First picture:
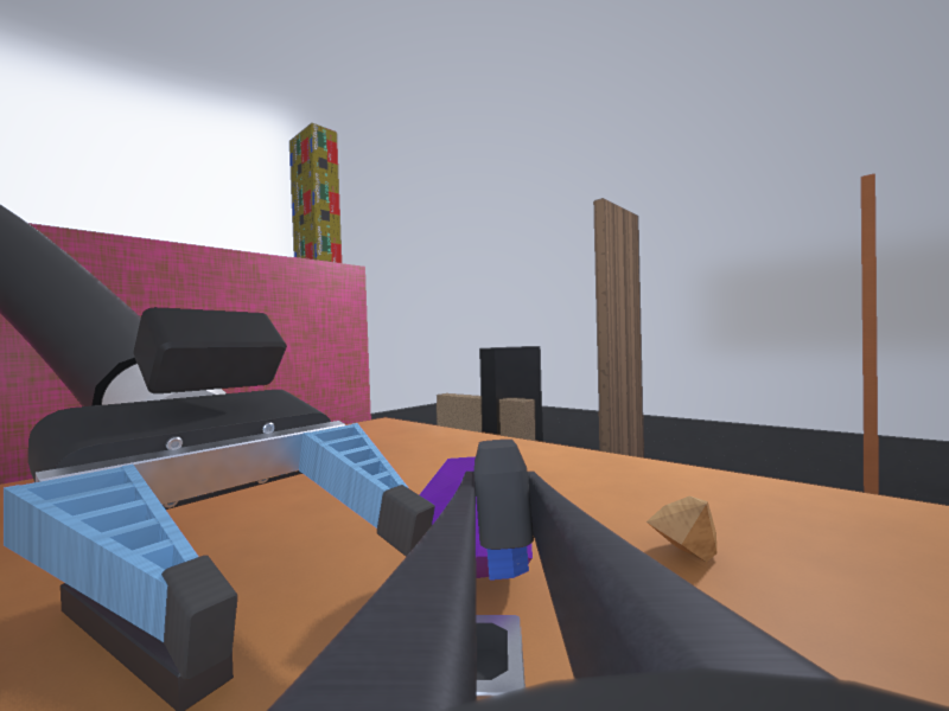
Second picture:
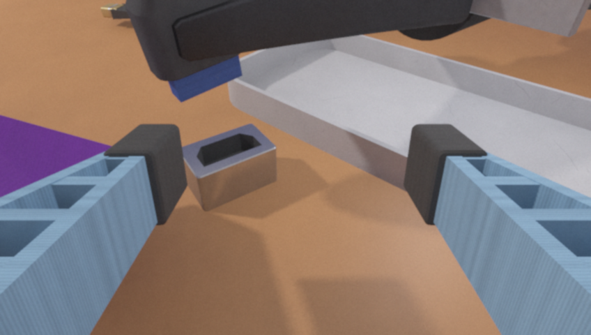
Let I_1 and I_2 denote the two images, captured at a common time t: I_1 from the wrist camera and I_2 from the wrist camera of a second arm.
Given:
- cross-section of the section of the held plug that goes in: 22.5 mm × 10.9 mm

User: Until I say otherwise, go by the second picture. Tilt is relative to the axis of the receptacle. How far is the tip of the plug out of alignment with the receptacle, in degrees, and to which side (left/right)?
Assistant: 5 degrees, right
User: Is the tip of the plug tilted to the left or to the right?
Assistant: The tip is tilted to the right.
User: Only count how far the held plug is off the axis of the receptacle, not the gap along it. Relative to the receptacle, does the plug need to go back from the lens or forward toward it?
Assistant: Forward toward the lens, 5 mm.
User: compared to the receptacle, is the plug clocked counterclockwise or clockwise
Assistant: counterclockwise
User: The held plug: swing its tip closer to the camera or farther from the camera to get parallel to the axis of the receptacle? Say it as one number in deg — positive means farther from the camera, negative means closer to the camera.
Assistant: -5
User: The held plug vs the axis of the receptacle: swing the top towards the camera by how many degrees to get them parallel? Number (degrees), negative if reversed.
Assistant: -5
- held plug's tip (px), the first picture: (507, 562)
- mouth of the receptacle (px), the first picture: (488, 648)
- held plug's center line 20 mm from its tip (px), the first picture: (501, 491)
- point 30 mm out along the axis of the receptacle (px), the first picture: (484, 545)
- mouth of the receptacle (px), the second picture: (227, 147)
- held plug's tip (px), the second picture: (205, 82)
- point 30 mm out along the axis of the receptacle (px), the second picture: (216, 71)
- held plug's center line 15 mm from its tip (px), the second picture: (193, 39)
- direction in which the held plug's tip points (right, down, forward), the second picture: [0.05, 0.68, 0.73]
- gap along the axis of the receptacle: 24 mm
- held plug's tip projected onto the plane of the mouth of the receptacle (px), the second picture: (215, 140)
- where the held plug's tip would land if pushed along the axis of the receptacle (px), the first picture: (509, 644)
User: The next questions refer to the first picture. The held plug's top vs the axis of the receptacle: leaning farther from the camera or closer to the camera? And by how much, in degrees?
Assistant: 6° farther
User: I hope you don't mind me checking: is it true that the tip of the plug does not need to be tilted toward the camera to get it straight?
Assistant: Yes
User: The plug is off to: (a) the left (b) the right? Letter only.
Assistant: b
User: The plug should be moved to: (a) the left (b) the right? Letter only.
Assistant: a
